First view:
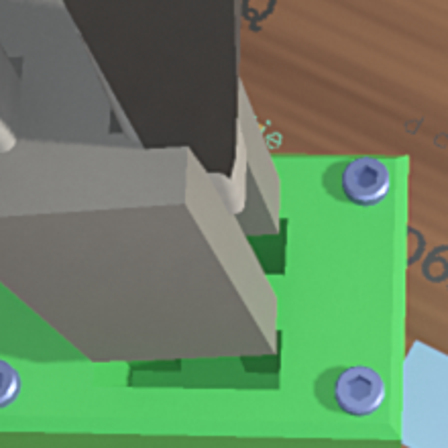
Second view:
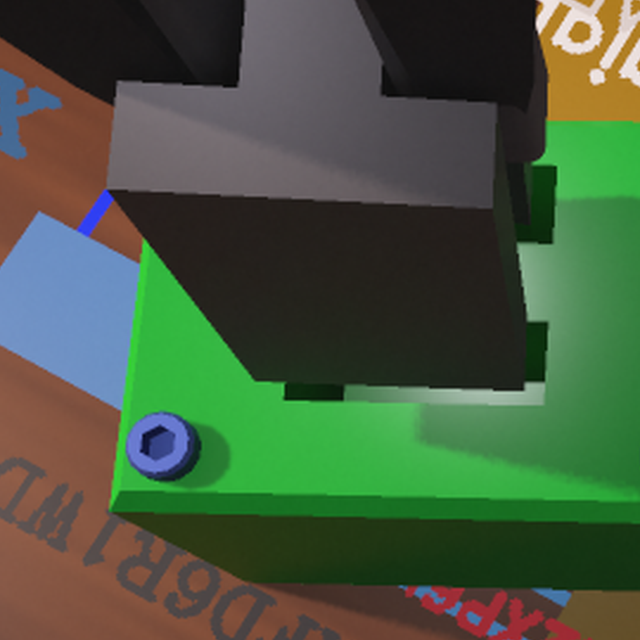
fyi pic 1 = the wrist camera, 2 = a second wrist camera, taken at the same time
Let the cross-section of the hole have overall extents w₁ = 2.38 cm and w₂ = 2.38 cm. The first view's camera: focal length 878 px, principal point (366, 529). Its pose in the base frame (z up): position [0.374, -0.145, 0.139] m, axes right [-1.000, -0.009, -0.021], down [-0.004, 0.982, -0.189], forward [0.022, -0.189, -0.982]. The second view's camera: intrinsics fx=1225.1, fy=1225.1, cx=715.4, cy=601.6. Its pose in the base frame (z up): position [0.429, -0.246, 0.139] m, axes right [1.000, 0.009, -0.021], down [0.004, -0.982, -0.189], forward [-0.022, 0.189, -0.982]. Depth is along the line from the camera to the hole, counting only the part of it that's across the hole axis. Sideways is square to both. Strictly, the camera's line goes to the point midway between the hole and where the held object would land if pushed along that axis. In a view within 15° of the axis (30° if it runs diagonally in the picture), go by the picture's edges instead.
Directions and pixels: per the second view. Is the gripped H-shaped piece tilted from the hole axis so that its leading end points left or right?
left

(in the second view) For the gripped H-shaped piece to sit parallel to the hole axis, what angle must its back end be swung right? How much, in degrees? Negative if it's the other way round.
-5

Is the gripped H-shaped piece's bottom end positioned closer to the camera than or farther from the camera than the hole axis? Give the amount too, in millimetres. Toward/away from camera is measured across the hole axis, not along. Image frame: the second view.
closer, 0.6 mm

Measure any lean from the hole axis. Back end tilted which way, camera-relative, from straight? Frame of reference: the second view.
Toward the camera.

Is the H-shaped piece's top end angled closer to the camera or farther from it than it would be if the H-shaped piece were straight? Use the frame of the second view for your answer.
It's angled closer to the camera.
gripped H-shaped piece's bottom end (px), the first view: (187, 271)
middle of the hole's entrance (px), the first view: (191, 300)
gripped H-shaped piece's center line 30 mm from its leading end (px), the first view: (76, 110)
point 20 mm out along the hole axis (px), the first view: (151, 217)
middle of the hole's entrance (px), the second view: (422, 281)
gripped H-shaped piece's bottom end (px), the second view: (398, 263)
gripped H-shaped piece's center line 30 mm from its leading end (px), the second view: (321, 51)
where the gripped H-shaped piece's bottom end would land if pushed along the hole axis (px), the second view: (415, 292)
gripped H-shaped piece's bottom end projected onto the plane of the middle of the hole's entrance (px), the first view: (197, 292)

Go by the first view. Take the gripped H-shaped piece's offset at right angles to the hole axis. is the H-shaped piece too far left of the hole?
no

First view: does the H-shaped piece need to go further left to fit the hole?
yes
